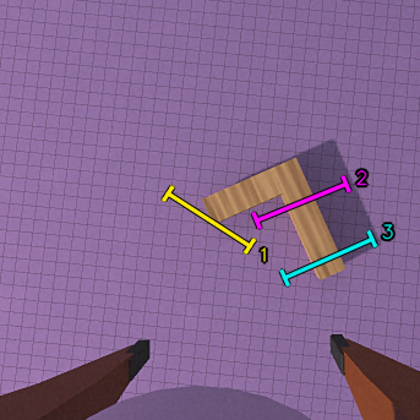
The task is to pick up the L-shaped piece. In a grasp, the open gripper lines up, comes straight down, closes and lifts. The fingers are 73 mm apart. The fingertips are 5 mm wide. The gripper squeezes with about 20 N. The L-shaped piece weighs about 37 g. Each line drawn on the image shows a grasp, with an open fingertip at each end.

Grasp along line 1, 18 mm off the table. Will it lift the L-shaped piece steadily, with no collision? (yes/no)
no
